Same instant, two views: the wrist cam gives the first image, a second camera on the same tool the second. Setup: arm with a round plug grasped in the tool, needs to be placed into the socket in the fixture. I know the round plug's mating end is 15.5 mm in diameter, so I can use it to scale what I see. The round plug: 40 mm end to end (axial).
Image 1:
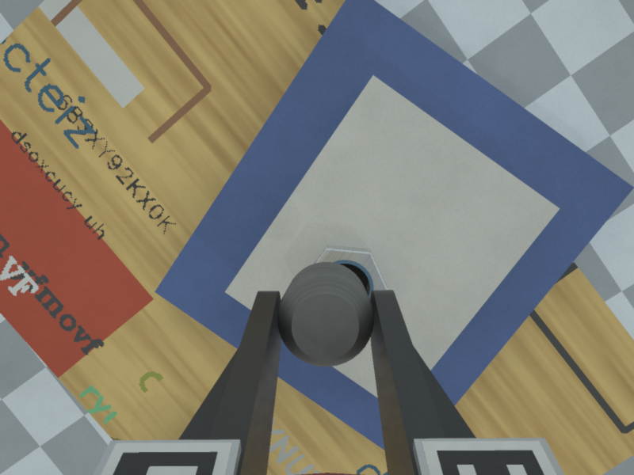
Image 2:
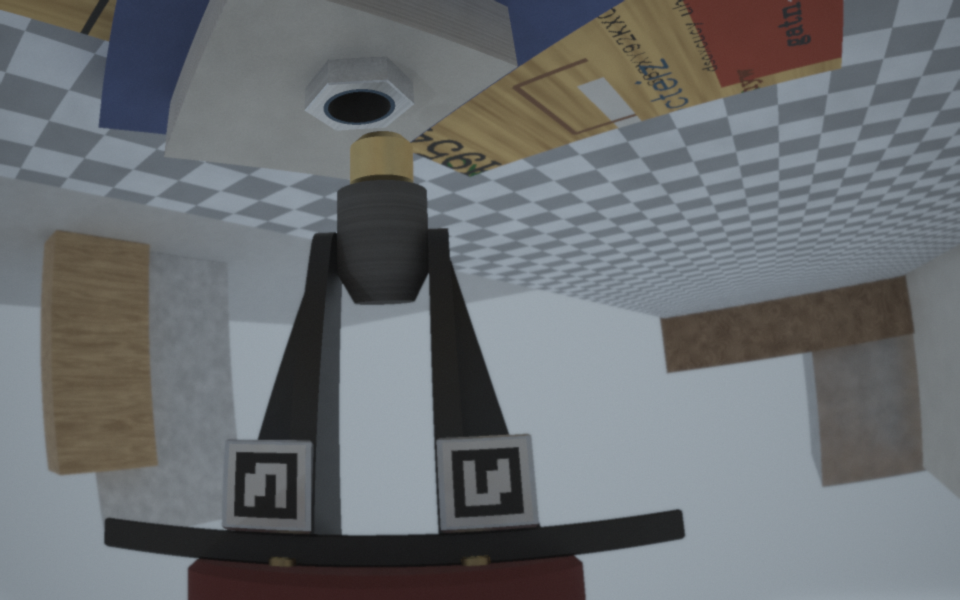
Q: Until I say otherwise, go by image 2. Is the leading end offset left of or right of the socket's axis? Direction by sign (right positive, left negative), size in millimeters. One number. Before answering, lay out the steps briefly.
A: Leading end at [381, 139], socket at [359, 107]
Gap along the axis ≈ 9.2 mm
Pushed straight in, it lands at [380, 107]
Its miss has a component of 20.8 px right
Scale that way ≈ 3.95 px/mm
Offset = 20.8 / 3.95 = 5.3 mm
Final answer: 5.3

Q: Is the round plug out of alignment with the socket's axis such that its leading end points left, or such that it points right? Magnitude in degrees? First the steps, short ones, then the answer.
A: Leading end at [381, 139]
30 mm back along its center line: [383, 258]
If it were straight, that would be at [388, 256]
The difference has a component of 5.2 px left
At about 4.28 px/mm, that's 5.2 / 4.28 = 1.2 mm
Its tail end leans asin(1.2 / 30) = 2° that way, so its leading end points right
Final answer: Right, 2°

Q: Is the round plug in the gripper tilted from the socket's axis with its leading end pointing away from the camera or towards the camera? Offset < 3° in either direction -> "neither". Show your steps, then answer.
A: If it were straight, the round plug would be seen about 63° from end-on
It's seen about 69° from end-on
Its tail end leans 69 - 63 = 6° away from the camera, so its leading end points towards the camera
Final answer: Towards

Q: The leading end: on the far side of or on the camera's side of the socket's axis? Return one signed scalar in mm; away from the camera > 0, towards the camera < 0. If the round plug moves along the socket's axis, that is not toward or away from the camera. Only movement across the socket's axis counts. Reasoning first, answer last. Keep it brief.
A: Image 2: leading end at [381, 139], socket at [359, 107]
Image 1: leading end at [326, 293], socket at [344, 288]
Let g be the gap along the axis, d the offset away from image 2's camera, and s the offset to the right in image 2
s ≈ 5.3 mm
In image 2 it looks 8.0 mm out along the axis: 0.87 g + 0.5 d - 0.01 s = 8.0
In image 1 it looks 1.9 mm out along the axis: 0.25 g - 0.97 d - 0.03 s = 1.9
Solving: g = 9.1 mm, d = 0.2 mm
Final answer: 0.2
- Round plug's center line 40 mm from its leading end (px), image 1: [325, 326]
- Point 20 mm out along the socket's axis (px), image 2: [361, 180]
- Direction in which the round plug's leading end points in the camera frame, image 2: [-0.05, -1.00, 0.07]
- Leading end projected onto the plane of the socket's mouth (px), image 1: [328, 285]
